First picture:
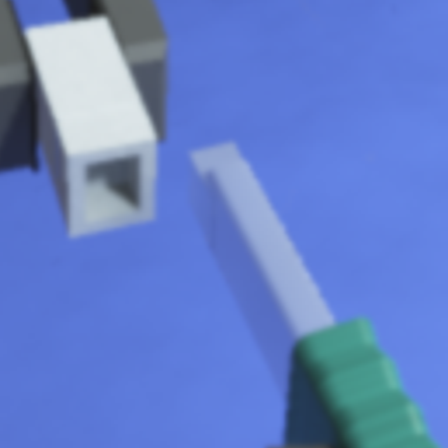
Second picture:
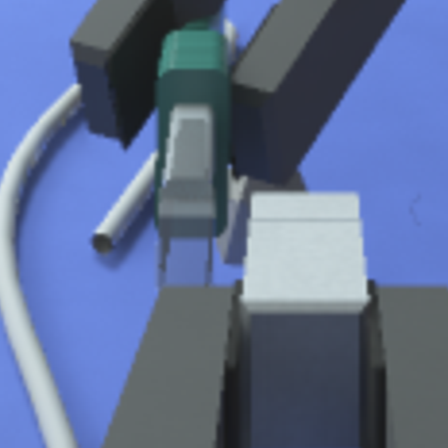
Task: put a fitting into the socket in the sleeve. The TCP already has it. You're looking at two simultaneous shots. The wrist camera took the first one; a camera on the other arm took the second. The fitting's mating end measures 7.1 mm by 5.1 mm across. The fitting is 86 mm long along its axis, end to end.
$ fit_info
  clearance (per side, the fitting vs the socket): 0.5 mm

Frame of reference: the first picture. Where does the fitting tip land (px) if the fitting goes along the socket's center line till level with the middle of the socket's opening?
(208, 168)
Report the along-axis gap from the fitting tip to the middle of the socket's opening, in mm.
0.4
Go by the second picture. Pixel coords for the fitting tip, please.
(185, 255)
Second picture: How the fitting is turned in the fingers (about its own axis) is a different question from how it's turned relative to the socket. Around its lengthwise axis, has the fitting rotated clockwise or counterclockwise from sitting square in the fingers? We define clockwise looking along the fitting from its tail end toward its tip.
Clockwise
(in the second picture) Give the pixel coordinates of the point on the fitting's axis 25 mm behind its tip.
(191, 173)
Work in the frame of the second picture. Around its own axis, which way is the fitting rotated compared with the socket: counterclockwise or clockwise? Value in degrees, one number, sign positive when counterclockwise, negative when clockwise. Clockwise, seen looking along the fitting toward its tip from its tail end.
0.7
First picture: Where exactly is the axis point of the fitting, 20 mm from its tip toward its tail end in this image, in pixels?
(276, 299)
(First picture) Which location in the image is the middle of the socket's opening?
(112, 188)
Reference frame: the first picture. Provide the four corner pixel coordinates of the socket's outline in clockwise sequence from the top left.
(84, 164), (140, 153), (139, 211), (84, 222)
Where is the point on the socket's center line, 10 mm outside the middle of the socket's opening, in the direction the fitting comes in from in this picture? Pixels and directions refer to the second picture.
(305, 218)
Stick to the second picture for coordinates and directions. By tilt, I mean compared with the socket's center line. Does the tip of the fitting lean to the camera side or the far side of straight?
It leans to the camera side, by 2.1°.
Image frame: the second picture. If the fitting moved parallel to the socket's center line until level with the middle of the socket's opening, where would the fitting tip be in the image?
(185, 256)
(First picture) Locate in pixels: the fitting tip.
(209, 170)
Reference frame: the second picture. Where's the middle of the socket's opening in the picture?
(305, 257)
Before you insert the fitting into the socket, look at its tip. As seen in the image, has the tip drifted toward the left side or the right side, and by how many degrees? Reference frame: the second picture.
The right side, 2.8 degrees
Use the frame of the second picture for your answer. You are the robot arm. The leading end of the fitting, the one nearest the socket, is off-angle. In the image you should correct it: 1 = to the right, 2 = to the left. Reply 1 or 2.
2
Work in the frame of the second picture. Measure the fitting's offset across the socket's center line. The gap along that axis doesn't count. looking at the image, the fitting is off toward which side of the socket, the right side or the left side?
the left side
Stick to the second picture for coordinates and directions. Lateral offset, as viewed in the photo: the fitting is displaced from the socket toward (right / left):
Left
